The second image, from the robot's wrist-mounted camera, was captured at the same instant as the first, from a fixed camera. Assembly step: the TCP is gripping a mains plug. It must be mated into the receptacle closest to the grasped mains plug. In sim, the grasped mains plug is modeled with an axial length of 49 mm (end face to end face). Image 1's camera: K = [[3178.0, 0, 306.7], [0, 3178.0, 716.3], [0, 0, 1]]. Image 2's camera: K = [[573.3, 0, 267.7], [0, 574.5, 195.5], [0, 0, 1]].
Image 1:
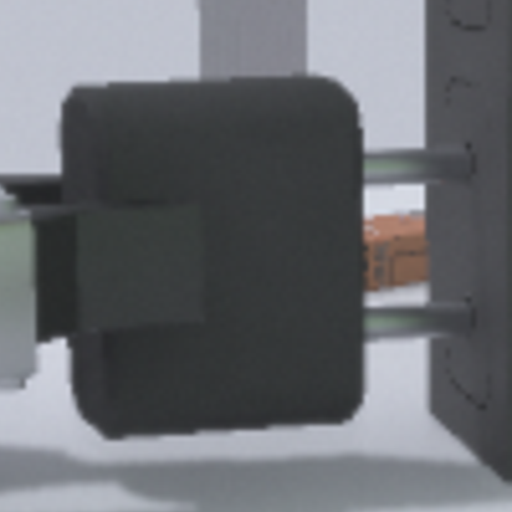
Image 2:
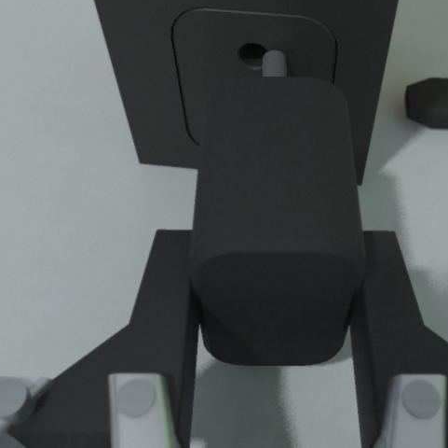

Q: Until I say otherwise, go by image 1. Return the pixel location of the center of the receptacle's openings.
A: (467, 242)

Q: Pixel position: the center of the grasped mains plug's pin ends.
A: (469, 241)

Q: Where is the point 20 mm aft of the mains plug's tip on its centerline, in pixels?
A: (313, 250)

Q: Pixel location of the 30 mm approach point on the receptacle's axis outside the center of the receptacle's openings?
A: (227, 249)

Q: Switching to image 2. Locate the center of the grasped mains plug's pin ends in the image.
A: (273, 95)

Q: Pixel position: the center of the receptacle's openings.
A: (254, 93)

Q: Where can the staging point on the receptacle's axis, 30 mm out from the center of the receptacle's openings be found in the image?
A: (229, 212)

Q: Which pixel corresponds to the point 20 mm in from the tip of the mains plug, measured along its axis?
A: (273, 171)

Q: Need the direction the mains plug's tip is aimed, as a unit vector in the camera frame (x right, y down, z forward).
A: [0.00, -0.80, 0.60]

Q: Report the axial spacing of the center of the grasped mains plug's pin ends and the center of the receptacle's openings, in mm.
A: 0.4 mm

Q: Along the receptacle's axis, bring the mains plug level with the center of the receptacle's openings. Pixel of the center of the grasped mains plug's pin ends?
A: (273, 93)

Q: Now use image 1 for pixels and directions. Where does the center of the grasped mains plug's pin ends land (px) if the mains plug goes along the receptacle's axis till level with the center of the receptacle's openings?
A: (473, 241)

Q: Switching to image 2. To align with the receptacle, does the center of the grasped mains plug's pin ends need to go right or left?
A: Left

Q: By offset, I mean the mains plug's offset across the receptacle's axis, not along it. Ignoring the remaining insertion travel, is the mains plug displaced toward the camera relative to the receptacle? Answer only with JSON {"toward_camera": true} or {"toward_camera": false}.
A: {"toward_camera": true}

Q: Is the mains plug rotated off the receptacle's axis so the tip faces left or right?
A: Left

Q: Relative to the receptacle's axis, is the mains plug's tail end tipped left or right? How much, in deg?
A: Right, 8°

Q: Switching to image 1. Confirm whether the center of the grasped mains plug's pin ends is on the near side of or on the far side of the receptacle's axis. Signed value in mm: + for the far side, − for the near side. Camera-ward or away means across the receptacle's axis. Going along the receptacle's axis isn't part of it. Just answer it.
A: -3.9

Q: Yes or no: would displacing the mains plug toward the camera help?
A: No
